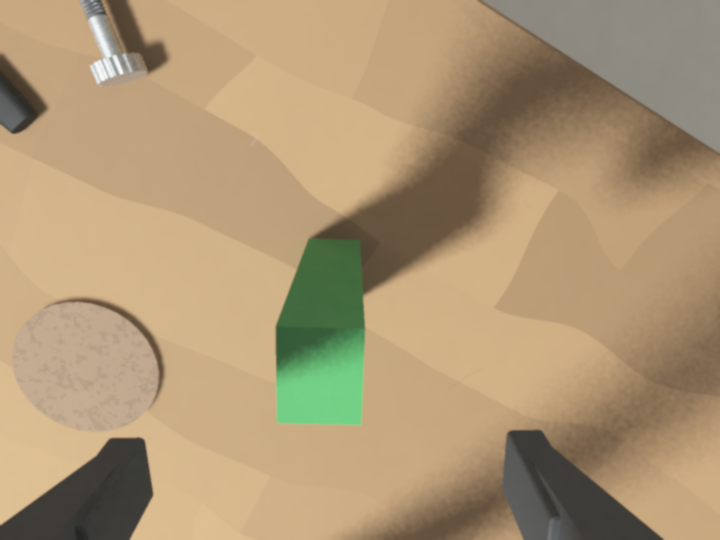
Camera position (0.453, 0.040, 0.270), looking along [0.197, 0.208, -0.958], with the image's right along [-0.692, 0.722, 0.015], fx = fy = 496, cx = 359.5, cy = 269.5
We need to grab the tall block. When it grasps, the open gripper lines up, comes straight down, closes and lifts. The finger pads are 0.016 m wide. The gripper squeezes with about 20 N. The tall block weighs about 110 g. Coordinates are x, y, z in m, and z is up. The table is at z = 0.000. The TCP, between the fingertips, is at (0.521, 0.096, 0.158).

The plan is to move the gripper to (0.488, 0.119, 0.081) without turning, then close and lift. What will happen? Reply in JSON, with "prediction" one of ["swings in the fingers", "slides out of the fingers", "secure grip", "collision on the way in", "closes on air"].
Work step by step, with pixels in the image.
Open fingertips: (316, 325) and (546, 321)
Their height above the table: 0.081 m
Way in: a finger hits the tall block at (301, 351).
Answer: {"prediction": "collision on the way in"}

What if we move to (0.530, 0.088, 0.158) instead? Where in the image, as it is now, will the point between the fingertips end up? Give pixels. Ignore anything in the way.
(281, 467)

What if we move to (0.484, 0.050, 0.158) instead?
(289, 254)

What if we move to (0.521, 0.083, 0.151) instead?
(295, 422)

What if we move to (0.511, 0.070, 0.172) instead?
(271, 412)
